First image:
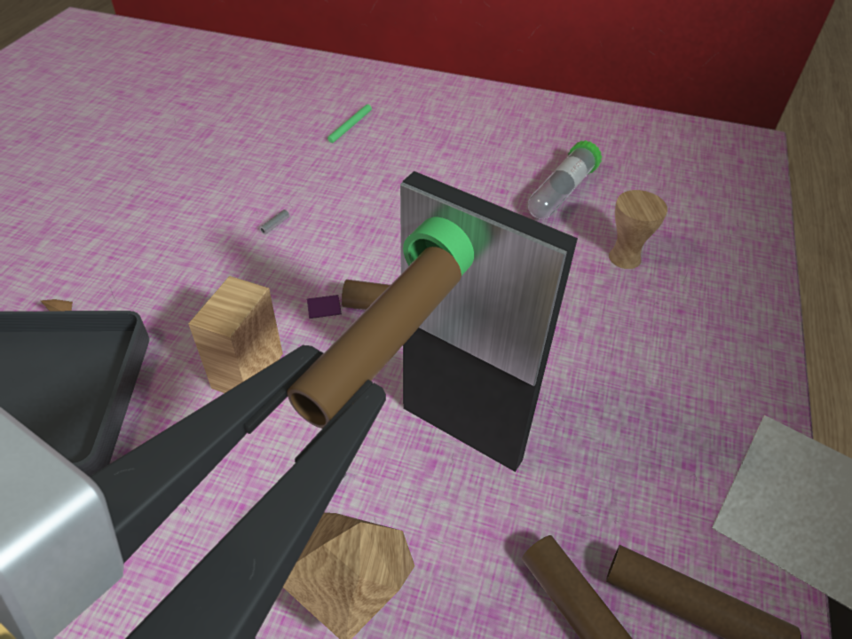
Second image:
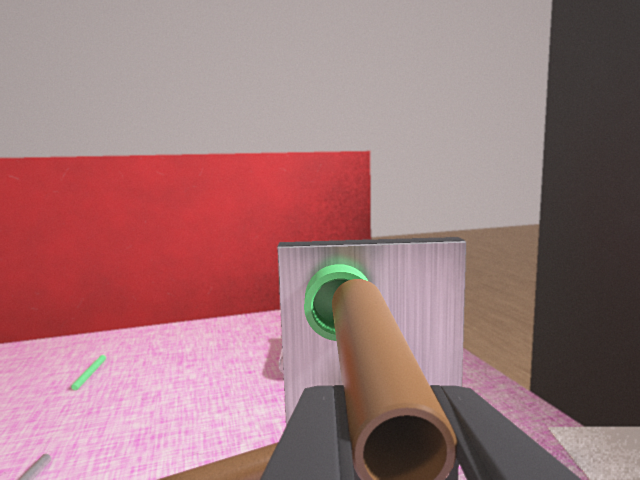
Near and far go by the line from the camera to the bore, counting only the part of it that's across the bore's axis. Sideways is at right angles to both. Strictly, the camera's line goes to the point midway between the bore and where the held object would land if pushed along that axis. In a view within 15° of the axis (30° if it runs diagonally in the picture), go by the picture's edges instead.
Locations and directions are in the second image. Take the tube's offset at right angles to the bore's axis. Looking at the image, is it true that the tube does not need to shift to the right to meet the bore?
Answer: Yes
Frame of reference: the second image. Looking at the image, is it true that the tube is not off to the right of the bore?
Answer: No
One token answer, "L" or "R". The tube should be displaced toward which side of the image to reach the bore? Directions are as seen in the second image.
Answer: L
